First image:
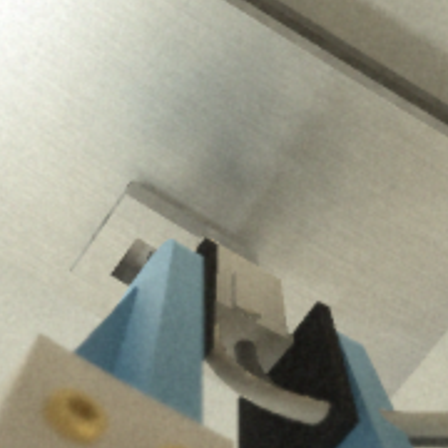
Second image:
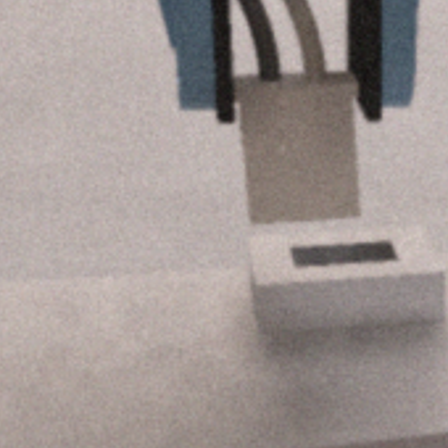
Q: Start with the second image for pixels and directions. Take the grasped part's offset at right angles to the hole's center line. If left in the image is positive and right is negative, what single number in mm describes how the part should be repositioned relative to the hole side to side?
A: -6 mm
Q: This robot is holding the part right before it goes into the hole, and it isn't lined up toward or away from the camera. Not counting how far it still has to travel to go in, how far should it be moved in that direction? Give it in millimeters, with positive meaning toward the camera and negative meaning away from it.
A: -12 mm
